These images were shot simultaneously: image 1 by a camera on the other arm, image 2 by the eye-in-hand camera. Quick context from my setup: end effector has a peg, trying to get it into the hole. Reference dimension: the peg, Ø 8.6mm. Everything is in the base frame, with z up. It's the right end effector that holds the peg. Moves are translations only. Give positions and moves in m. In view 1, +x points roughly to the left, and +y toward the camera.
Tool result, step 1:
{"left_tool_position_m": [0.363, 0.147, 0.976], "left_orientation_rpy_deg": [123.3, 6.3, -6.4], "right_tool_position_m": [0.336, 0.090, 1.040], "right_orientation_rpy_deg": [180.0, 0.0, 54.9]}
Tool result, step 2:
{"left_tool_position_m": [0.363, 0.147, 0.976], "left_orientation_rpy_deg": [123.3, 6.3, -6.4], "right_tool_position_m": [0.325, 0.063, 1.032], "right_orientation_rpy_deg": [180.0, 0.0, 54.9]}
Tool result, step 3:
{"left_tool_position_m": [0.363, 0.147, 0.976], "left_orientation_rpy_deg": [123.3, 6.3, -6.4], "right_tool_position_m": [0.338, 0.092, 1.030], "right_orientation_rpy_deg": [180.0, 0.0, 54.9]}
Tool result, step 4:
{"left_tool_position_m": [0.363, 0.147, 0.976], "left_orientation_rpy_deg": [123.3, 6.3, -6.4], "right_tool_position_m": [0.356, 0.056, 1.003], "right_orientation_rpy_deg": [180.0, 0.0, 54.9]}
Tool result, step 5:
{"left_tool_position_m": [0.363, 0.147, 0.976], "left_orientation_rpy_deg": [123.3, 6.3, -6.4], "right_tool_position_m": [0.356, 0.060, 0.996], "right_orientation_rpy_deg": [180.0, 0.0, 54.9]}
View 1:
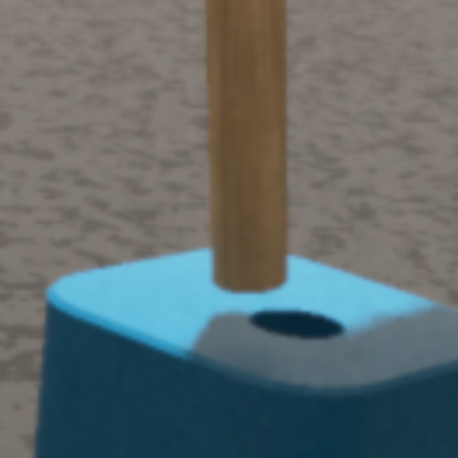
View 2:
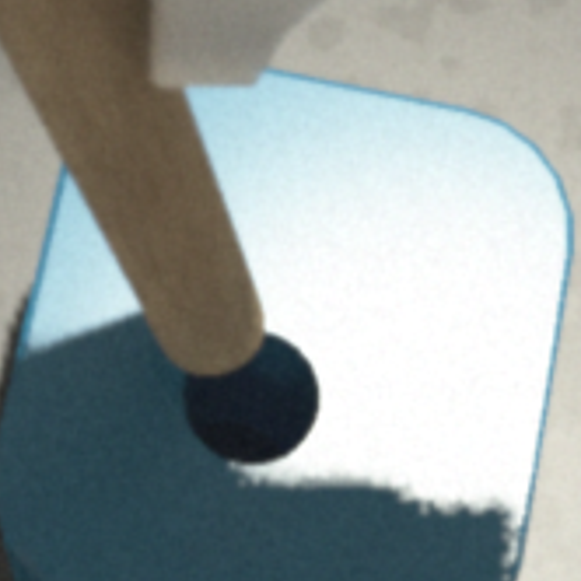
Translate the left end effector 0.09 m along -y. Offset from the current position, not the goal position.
[0.000, -0.090, 0.000]
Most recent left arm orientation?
[123.3, 6.3, -6.4]
